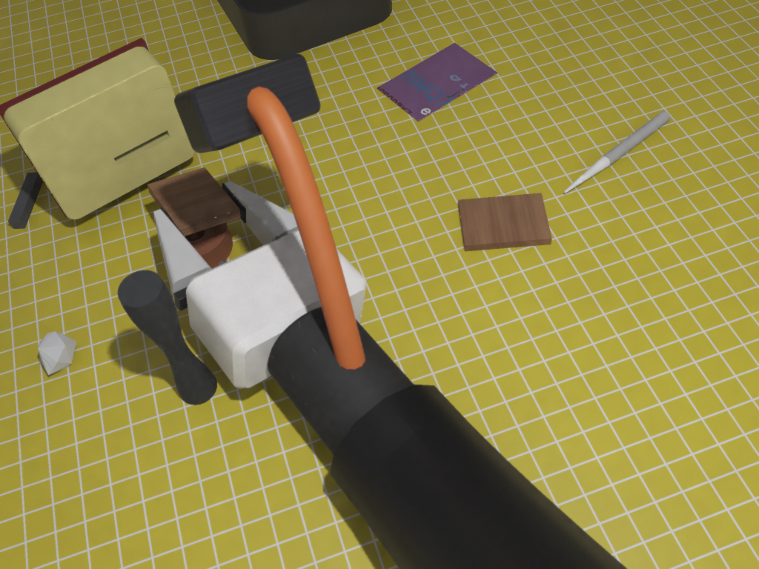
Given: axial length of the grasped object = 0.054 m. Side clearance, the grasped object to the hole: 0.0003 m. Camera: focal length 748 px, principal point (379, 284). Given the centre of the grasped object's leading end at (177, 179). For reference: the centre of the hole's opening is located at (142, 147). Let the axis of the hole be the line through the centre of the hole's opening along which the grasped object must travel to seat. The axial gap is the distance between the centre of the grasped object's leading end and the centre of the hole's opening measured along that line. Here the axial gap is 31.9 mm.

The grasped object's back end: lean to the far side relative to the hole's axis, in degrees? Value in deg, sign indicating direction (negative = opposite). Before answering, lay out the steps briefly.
If it were straight, the grasped object would be seen about 45° from end-on
It's seen about 35° from end-on
Its back end leans 45 - 35 = 10° to the near side, so its leading end points to the far side
So: -10

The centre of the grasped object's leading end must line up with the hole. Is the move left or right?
Left

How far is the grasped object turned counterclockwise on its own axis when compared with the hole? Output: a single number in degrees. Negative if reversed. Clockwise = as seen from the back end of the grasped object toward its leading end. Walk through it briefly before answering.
Across its leading end, its midline runs from (148, 188) to (205, 171)
Matched to the hole, that would run from (149, 193) to (203, 166)
So it's rolled about 12° clockwise
So: -12

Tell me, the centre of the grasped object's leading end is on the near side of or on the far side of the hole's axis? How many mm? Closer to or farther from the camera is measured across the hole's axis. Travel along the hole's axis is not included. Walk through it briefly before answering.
Leading end at (177, 179), hole at (142, 147)
Gap along the axis ≈ 31.9 mm
Pushed straight in, it lands at (154, 151)
Its miss has a component of 10.4 px to the far side
Scale that way ≈ 1.22 px/mm
Offset = 10.4 / 1.22 = 8.5 mm
So: Far side, 8.5 mm
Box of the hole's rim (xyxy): [113, 130, 170, 165]
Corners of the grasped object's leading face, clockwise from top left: (147, 184), (204, 166), (205, 175), (149, 192)
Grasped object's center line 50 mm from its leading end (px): (208, 220)
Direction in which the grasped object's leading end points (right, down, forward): [-0.53, -0.56, 0.63]
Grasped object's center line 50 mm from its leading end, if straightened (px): (215, 226)
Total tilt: 9°
